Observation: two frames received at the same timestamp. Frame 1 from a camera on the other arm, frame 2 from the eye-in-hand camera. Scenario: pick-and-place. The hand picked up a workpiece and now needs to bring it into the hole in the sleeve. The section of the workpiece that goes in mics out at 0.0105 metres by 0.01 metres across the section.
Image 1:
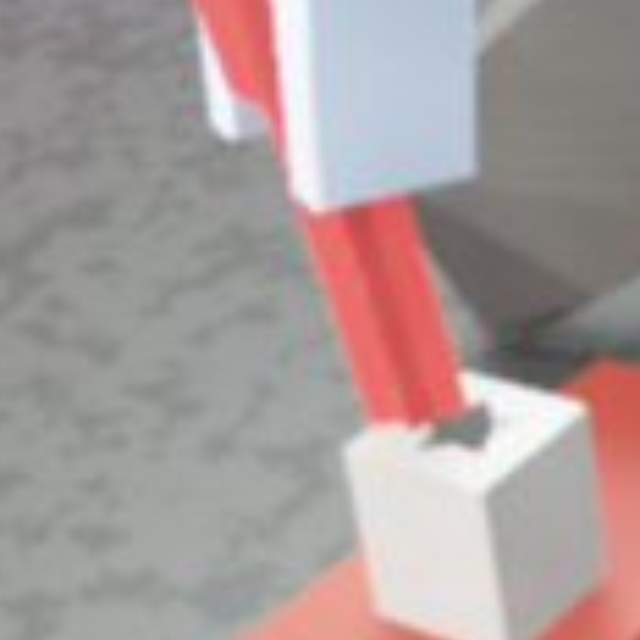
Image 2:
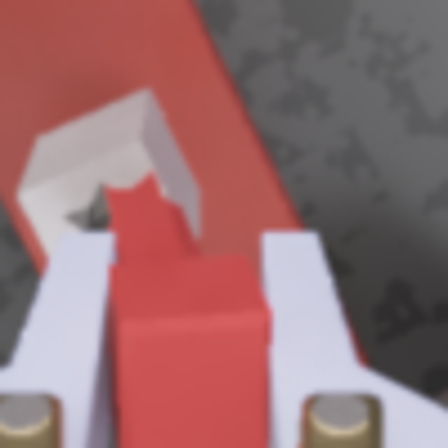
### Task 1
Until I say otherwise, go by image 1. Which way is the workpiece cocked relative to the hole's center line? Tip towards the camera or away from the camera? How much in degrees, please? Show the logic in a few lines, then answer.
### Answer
If it were straight, the workpiece would be seen about 61° from end-on
It's seen about 68° from end-on
Its tail end leans 68 - 61 = 7° away from the camera, so its tip points towards the camera
Final answer: 7 degrees towards
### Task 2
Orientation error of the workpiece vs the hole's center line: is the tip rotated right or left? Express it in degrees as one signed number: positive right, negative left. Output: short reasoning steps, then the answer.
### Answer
Tip at [423, 409]
20 mm back along its center line: [364, 221]
If it were straight, that would be at [391, 225]
The difference has a component of 26.8 px left
At about 10.54 px/mm, that's 26.8 / 10.54 = 2.5 mm
Its tail end leans asin(2.5 / 20) = 7° that way, so its tip points right
Final answer: 7
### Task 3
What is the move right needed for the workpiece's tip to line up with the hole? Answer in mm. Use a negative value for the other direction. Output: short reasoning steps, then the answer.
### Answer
Tip at [423, 409], hole at [465, 427]
Gap along the axis ≈ 1.1 mm
Pushed straight in, it lands at [425, 418]
Its miss has a component of 38.3 px left
Scale that way ≈ 10.06 px/mm
Offset = 38.3 / 10.06 = 3.8 mm
Final answer: 3.8
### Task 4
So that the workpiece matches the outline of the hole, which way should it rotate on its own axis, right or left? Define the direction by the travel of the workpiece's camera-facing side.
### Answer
Right
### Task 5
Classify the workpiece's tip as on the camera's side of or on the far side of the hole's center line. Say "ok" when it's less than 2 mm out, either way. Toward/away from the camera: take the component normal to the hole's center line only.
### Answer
Far side
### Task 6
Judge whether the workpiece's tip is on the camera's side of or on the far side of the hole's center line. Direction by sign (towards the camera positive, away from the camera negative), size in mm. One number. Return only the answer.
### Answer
-3.0
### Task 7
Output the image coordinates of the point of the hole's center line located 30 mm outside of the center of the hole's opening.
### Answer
[419, 142]
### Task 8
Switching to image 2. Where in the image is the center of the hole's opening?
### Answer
[107, 224]
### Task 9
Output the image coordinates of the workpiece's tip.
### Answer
[139, 209]
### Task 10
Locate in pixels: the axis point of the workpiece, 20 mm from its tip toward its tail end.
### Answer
[159, 270]
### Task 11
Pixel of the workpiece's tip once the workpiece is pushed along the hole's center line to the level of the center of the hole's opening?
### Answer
[140, 206]
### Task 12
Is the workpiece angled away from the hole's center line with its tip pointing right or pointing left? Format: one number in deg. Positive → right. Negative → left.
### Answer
-9
